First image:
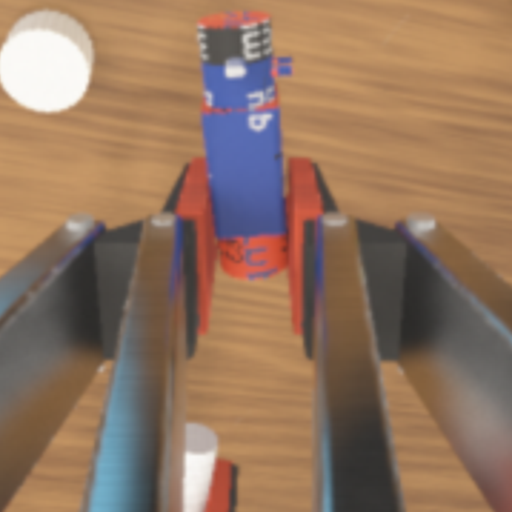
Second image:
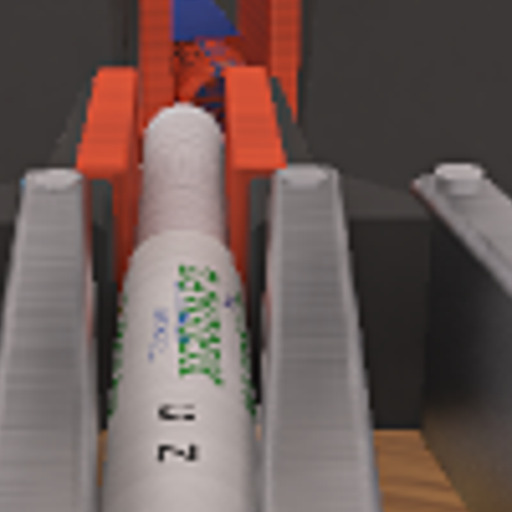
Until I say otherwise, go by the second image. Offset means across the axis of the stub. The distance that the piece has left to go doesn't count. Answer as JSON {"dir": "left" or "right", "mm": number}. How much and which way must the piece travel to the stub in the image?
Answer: {"dir": "left", "mm": 6.4}
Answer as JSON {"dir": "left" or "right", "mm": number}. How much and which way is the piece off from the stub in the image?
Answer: {"dir": "right", "mm": 6.4}
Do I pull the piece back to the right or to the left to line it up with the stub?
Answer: left
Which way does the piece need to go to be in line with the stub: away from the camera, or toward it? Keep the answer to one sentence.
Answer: It needs to go toward the camera.
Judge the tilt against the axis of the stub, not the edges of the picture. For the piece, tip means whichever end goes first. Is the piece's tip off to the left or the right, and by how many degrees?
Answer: The right, 14°
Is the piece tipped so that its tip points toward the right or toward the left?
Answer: Its tip points toward the right.
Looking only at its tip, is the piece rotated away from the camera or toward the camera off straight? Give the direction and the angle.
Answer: Away from the camera, 7°
